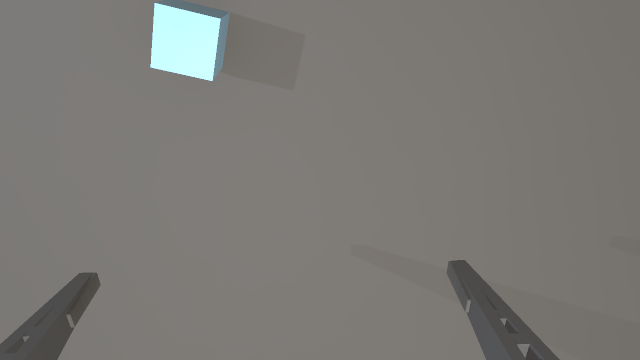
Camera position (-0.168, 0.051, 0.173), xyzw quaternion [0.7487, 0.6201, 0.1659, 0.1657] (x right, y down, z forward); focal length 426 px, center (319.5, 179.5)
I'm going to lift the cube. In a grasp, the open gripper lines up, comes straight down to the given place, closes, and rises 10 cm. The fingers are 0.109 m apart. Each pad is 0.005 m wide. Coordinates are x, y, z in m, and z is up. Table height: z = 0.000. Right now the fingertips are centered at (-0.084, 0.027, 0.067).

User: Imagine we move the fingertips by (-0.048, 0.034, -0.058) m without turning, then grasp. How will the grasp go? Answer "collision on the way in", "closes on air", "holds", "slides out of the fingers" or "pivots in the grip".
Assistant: collision on the way in

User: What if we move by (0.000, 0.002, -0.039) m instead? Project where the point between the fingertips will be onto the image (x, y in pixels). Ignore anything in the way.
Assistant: (284, 208)

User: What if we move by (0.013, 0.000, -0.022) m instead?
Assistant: (286, 262)

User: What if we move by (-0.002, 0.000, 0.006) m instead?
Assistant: (273, 281)

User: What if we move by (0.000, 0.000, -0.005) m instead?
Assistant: (276, 263)
